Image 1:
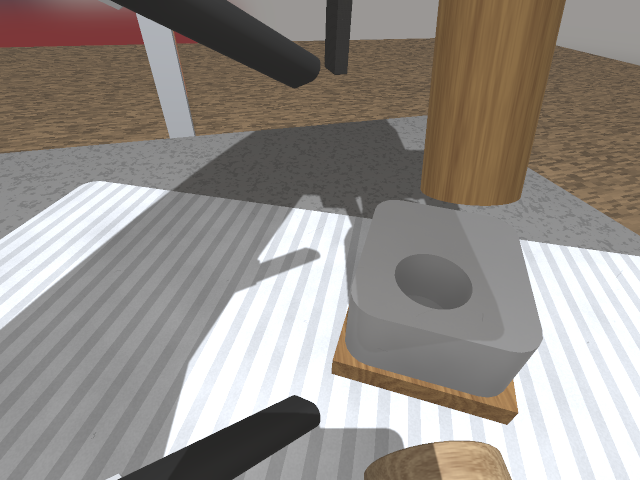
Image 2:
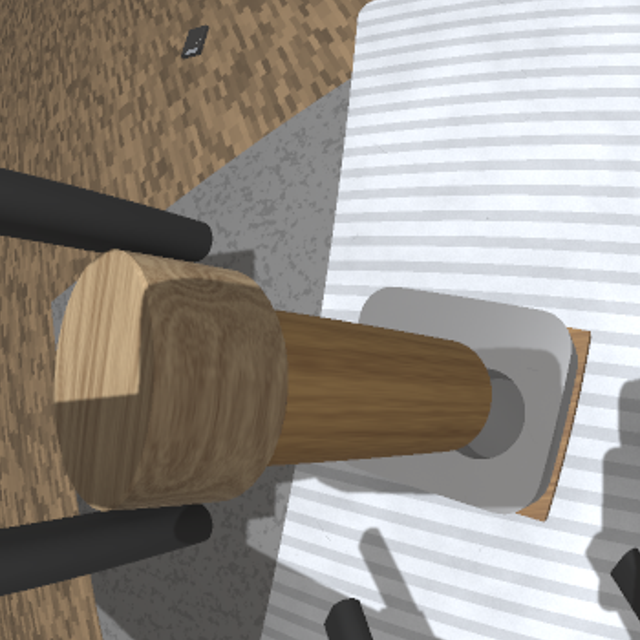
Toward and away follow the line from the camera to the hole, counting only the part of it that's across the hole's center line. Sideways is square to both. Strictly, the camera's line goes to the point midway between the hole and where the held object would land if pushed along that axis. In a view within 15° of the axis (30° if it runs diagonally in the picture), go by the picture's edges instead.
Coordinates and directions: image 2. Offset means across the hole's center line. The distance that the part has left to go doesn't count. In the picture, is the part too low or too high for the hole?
It's too high in the picture.
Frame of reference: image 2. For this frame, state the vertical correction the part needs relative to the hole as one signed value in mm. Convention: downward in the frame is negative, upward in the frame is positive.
-1.9 mm
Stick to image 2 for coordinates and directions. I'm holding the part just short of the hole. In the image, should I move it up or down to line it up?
down
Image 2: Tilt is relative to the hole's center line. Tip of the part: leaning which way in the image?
Right
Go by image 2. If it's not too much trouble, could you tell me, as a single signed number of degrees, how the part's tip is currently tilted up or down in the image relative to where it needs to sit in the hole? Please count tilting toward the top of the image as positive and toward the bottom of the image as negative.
+3°
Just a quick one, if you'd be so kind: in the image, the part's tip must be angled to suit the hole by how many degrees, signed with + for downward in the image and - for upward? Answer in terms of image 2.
+3°
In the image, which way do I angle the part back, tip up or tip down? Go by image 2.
Tip down
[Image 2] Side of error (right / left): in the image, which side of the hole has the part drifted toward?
Left
